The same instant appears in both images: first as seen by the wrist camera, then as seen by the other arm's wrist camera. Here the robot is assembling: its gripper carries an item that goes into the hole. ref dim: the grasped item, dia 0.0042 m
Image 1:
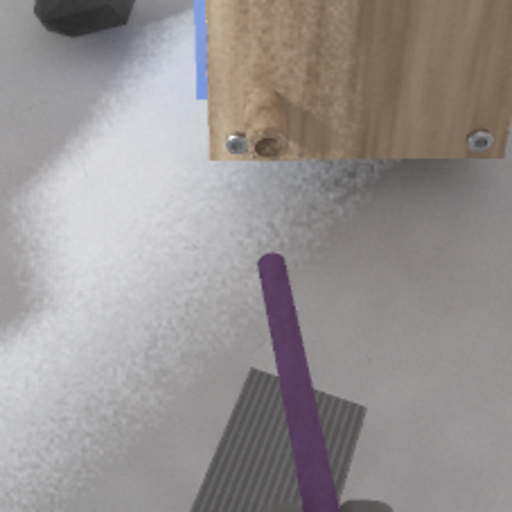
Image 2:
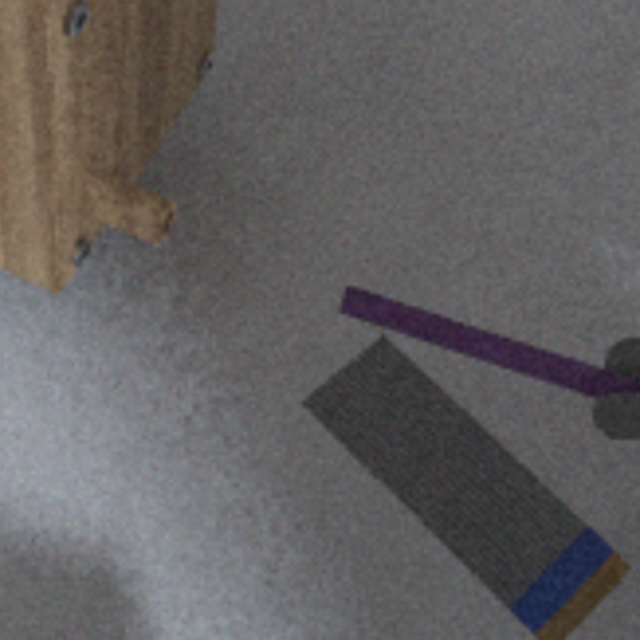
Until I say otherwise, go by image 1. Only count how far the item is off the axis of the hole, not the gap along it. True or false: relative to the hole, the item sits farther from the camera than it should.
False

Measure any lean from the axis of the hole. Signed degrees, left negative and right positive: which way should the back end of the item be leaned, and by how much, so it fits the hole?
-5°

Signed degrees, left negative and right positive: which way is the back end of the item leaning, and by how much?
+5°

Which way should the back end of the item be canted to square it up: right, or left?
It should be canted left.

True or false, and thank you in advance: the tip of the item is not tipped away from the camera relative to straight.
False

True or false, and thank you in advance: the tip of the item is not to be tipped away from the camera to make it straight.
True

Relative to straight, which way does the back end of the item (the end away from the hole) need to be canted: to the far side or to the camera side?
Far side

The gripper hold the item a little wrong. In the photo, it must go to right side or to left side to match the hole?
Right side

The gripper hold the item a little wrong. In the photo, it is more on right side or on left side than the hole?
Left side
